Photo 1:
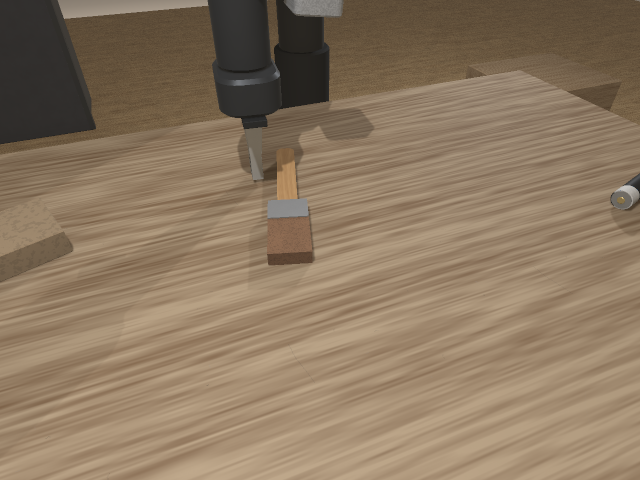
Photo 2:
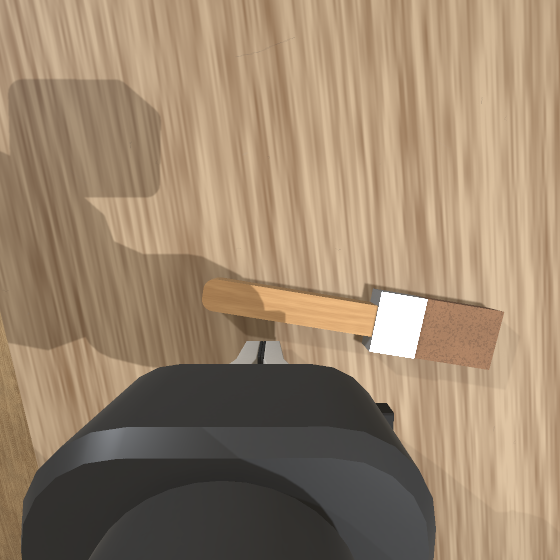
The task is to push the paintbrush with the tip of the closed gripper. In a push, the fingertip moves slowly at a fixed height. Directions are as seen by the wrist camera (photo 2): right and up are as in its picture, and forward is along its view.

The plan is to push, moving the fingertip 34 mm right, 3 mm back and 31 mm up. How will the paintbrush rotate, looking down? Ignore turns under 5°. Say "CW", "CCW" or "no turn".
CW

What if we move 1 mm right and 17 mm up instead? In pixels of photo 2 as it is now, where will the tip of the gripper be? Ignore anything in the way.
(264, 321)

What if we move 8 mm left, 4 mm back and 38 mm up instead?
(249, 286)

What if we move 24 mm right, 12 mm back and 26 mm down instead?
(305, 402)

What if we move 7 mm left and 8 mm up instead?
(250, 336)

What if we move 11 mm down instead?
(263, 368)
